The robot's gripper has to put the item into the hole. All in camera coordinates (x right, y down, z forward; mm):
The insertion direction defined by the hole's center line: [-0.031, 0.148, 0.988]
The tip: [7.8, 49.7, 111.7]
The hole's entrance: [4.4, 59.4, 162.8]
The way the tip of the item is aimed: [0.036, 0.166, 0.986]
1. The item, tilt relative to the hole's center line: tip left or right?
right
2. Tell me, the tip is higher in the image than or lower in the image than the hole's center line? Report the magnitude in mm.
higher, 2.0 mm
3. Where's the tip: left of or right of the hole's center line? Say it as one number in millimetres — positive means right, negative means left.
1.7
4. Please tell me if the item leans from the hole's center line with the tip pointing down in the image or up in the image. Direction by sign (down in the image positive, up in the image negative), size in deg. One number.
1
